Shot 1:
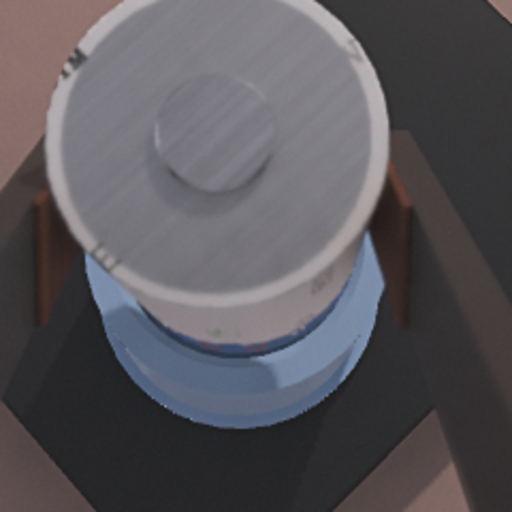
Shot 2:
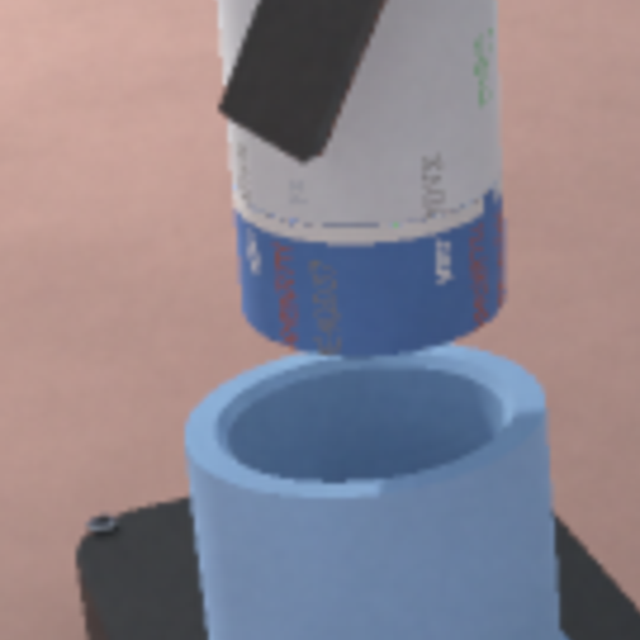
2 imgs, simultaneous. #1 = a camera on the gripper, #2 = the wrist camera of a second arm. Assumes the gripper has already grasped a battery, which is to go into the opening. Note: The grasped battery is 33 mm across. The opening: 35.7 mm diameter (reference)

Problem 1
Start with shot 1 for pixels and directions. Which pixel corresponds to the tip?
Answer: [240, 232]
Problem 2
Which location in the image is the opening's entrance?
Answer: [237, 237]
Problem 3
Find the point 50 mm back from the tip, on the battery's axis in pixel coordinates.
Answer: [222, 158]
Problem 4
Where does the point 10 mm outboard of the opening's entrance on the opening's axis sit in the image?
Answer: [237, 223]
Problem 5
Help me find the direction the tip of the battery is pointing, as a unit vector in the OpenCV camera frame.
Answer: [0.02, 0.27, 0.96]
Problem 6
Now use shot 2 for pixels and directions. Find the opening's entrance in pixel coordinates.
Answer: [366, 413]
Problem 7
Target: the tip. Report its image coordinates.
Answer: [375, 300]
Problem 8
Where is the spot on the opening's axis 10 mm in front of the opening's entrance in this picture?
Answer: [359, 342]
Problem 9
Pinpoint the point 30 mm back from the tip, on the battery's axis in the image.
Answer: [362, 75]
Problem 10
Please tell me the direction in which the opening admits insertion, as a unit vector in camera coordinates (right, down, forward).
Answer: [0.04, 0.94, 0.34]
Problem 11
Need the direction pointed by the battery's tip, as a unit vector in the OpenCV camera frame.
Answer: [0.00, 0.92, 0.39]
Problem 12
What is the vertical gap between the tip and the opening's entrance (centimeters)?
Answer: 1.59 cm
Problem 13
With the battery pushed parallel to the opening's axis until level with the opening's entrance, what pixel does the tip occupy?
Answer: [385, 413]
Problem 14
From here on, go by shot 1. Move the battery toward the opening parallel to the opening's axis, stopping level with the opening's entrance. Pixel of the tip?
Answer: [240, 254]
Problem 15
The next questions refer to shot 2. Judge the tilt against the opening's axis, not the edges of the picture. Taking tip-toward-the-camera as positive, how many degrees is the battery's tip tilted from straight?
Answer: -3.1 degrees
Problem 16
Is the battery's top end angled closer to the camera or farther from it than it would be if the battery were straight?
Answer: It's angled closer to the camera.
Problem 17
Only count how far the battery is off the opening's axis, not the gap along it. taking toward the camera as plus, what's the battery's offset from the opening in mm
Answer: +0.8 mm
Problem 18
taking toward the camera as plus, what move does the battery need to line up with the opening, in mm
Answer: -0.8 mm
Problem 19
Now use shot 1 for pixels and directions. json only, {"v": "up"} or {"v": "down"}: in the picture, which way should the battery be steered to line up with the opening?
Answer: {"v": "up"}
